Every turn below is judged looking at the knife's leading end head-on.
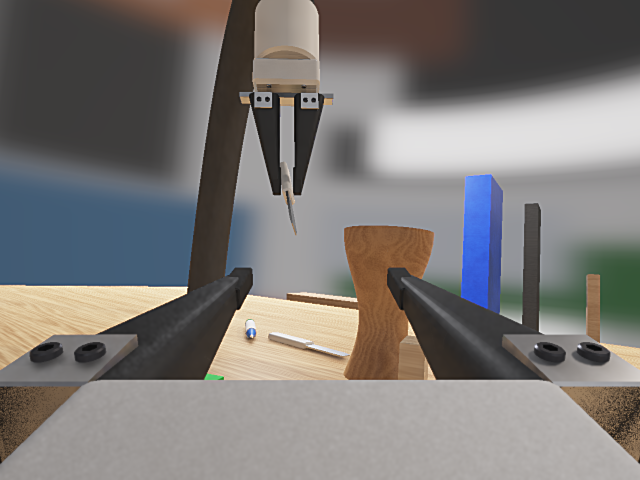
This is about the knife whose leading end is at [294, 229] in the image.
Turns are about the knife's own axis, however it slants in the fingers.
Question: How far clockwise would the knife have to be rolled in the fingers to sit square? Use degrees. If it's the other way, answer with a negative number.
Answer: +15
